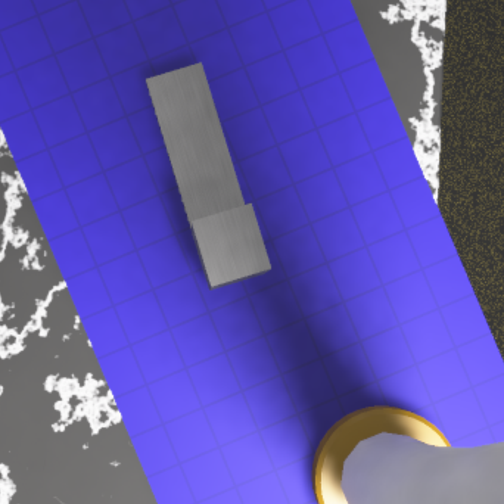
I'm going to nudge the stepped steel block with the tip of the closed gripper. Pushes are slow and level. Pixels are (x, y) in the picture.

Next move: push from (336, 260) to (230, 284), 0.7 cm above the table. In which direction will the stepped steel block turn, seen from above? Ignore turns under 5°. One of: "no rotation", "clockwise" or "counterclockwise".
clockwise
